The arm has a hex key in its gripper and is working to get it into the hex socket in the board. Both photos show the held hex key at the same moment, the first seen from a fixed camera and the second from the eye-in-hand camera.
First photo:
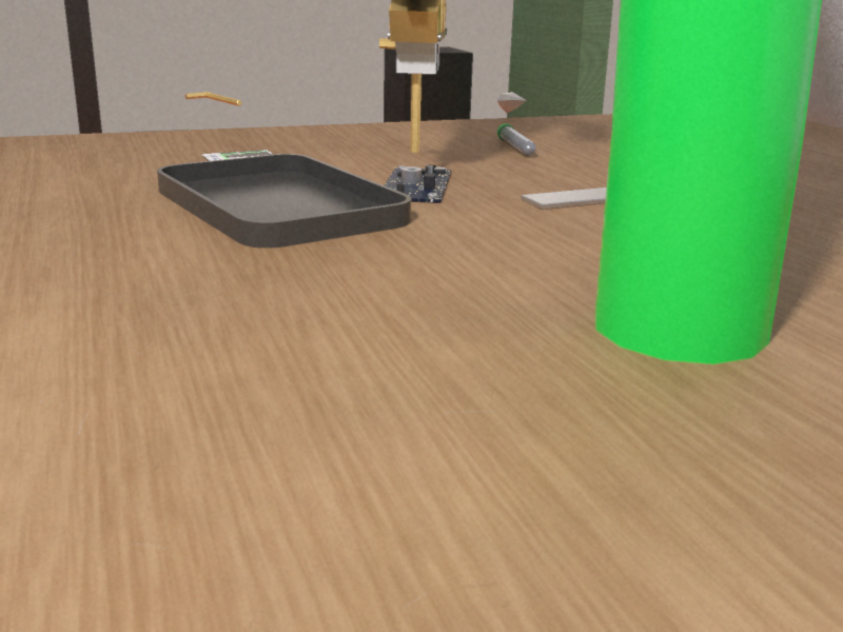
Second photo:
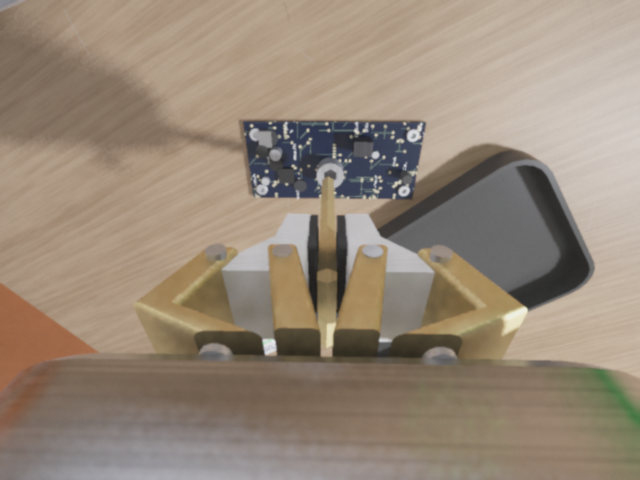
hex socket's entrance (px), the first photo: (411, 168)
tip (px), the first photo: (414, 152)
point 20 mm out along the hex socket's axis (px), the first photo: (412, 137)
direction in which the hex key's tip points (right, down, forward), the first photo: [-0.02, 0.93, 0.37]
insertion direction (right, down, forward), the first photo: [-0.02, 0.93, 0.37]
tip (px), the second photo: (327, 182)
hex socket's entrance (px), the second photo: (330, 176)
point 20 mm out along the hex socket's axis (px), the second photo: (330, 195)
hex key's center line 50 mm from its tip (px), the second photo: (327, 248)
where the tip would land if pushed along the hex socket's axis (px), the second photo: (327, 173)
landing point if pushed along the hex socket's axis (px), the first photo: (414, 168)
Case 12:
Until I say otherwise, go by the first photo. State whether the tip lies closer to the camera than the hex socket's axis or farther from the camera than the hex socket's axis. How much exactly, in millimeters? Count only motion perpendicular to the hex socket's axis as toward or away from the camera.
farther, 1 mm
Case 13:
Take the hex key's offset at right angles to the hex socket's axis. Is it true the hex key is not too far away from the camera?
No
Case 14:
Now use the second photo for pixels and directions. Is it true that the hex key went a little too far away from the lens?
No
